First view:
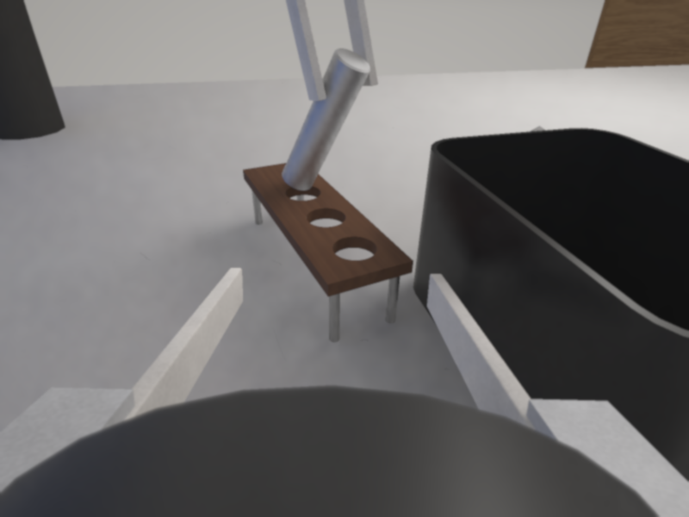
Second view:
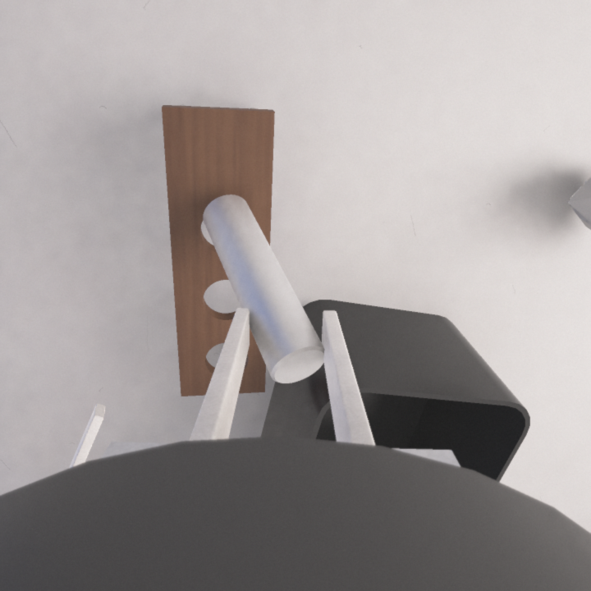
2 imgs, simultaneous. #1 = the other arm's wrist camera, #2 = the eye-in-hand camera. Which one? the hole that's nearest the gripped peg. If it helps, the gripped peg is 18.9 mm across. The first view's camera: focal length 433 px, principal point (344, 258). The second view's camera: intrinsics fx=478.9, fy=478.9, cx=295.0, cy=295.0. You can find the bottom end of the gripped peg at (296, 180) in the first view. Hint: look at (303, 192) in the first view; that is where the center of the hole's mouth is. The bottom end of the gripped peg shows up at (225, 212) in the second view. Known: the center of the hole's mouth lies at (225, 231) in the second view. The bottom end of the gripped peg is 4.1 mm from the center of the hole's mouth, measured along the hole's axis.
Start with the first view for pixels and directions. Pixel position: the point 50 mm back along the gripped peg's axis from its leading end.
(330, 107)
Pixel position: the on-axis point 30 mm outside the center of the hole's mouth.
(300, 141)
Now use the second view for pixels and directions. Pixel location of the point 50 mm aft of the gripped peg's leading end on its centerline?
(269, 304)
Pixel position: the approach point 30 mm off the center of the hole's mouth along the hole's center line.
(227, 259)
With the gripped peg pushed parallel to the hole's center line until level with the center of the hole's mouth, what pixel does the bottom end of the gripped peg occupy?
(225, 209)
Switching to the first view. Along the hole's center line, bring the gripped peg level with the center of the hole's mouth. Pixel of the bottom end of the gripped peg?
(297, 186)
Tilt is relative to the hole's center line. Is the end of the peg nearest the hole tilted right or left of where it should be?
left
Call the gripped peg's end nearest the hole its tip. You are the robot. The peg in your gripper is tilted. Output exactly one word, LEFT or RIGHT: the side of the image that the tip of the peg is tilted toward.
LEFT
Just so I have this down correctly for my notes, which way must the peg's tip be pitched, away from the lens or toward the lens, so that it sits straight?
Toward
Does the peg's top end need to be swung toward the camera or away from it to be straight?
The top end needs to be swung away from the camera.
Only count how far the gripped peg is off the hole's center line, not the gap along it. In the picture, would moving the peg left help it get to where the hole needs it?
No
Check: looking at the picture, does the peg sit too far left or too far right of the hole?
Too far left
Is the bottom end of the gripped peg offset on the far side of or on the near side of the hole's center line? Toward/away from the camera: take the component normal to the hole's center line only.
Far side
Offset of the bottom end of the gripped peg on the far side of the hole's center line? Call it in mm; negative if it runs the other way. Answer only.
+9
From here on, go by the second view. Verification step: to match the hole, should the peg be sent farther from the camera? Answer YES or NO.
YES
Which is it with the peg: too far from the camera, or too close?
Too close to the camera, 9 mm.
